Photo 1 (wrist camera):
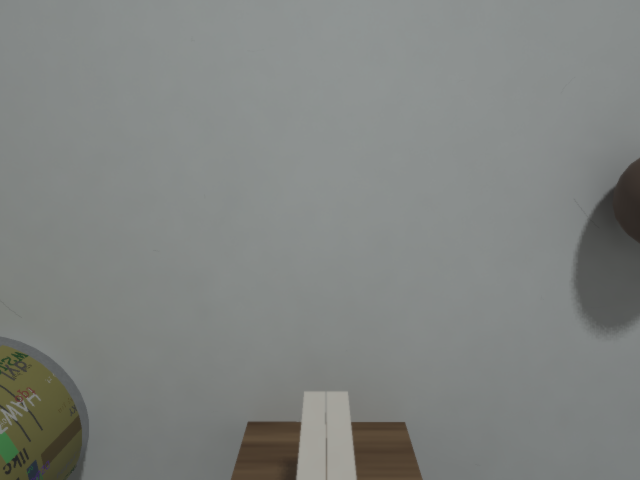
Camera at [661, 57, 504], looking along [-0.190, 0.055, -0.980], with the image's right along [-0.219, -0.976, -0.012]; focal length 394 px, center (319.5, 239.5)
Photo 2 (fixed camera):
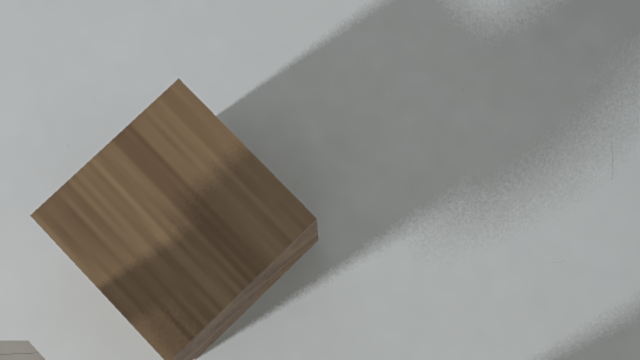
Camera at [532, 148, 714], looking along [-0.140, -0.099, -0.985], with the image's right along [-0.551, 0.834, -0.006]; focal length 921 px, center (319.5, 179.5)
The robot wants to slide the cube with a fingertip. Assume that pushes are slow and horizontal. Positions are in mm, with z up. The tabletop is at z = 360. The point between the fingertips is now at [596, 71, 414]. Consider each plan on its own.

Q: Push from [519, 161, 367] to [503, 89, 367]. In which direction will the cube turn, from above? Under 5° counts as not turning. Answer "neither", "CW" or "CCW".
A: CCW

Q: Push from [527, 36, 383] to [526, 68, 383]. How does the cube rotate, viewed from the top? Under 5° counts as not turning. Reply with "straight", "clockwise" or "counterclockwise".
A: straight

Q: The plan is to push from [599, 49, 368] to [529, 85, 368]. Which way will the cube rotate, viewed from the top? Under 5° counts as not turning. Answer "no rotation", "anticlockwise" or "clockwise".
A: no rotation

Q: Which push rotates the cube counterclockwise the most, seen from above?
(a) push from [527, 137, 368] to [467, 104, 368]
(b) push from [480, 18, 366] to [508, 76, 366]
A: (a)

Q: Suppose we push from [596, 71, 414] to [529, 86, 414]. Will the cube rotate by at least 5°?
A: No.
